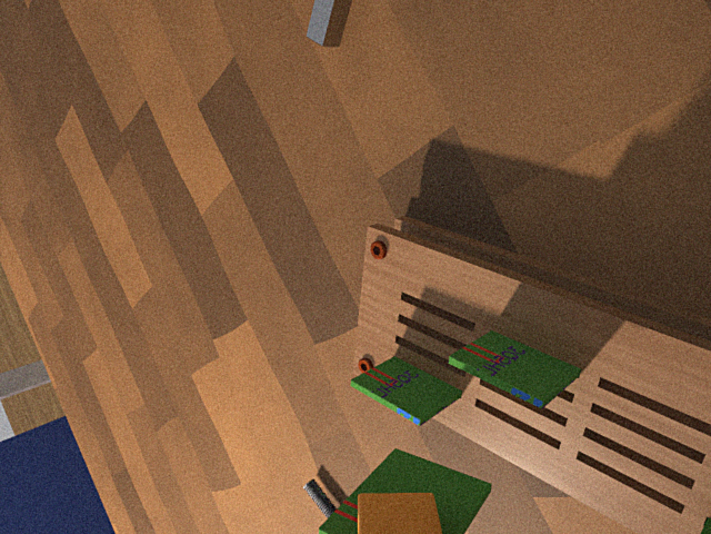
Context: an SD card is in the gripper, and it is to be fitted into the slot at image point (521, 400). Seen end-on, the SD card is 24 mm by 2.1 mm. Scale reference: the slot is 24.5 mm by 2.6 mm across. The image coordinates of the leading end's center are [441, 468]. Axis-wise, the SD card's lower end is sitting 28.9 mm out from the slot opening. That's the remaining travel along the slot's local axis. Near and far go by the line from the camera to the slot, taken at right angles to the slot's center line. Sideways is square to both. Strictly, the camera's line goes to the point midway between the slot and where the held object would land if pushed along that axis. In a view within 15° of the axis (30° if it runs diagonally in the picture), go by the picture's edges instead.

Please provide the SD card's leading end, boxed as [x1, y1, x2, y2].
[395, 447, 492, 491]
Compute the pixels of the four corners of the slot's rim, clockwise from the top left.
[480, 376], [567, 418], [565, 427], [479, 384]
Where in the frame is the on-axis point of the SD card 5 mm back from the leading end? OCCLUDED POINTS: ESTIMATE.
[432, 480]
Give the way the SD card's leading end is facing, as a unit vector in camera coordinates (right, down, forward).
[0.52, -0.27, 0.81]
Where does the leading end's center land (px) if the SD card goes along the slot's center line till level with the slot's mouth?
[503, 417]
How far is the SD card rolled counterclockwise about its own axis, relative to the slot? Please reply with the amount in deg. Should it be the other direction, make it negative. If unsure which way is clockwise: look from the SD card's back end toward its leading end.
6
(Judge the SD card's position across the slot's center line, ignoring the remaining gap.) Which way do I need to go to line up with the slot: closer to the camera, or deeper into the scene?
Closer to the camera.
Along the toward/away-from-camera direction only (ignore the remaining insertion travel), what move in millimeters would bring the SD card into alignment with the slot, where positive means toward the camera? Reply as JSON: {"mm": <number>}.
{"mm": 8.2}
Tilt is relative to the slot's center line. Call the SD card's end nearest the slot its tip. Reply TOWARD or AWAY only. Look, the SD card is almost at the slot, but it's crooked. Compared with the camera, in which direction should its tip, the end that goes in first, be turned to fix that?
TOWARD
